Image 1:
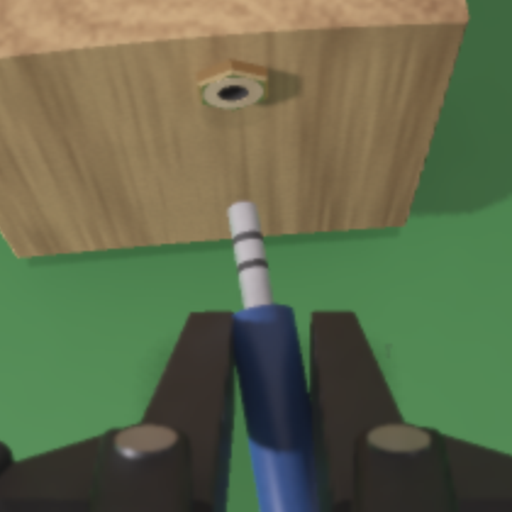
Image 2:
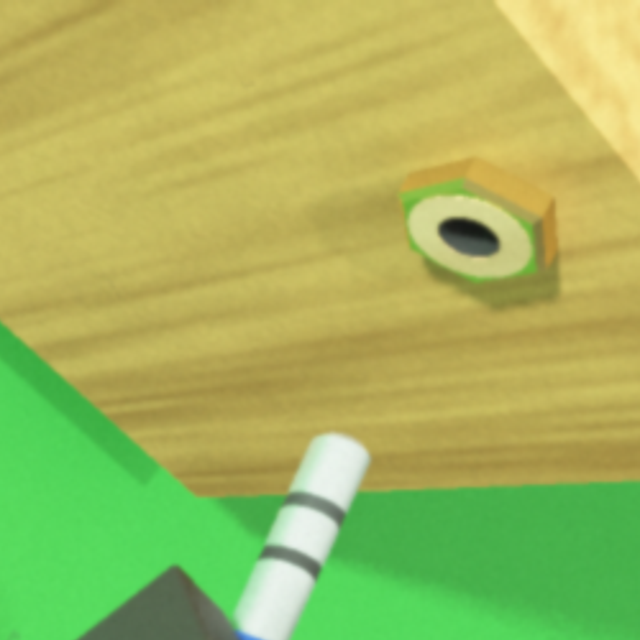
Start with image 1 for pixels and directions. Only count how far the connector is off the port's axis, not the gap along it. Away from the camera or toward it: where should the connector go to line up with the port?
Toward it

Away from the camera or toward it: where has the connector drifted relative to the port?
Away from it

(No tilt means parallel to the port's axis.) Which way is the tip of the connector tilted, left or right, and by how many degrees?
Left, 5 degrees

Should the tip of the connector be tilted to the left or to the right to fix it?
The tip should be tilted to the right.
